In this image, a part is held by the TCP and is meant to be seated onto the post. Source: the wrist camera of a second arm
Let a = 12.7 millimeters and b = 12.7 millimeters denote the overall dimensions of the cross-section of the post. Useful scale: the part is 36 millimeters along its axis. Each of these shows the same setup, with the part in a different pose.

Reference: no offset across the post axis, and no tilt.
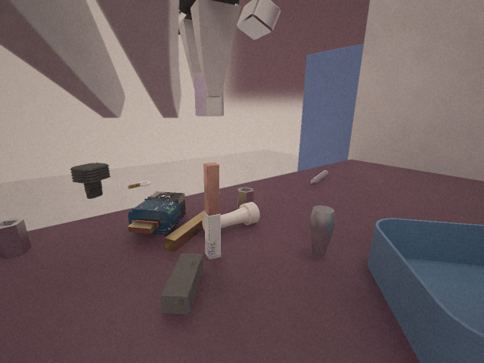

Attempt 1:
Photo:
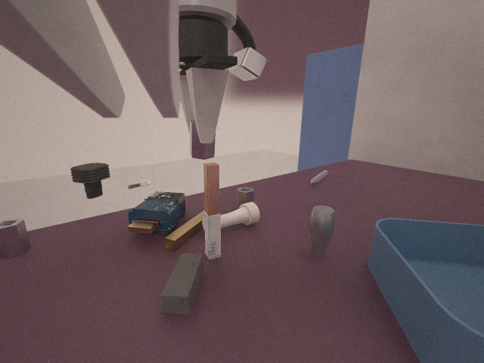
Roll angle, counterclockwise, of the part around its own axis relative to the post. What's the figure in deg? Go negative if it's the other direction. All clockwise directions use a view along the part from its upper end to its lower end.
23.6
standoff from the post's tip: 4.6 mm
